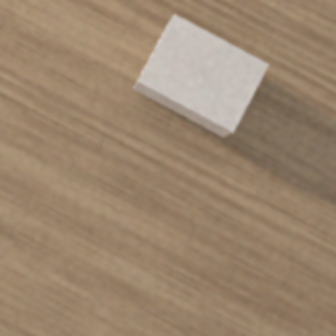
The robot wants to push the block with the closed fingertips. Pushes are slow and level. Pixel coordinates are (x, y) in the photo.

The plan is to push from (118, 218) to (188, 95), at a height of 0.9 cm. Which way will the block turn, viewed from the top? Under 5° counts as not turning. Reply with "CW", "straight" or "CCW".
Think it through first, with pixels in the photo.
In the photo, it goes mostly up.
The center of mass is at (199, 77).
The push's line passes through the center of mass.
Pushing up, through the center of mass, slides it with almost no turn.
Answer: straight
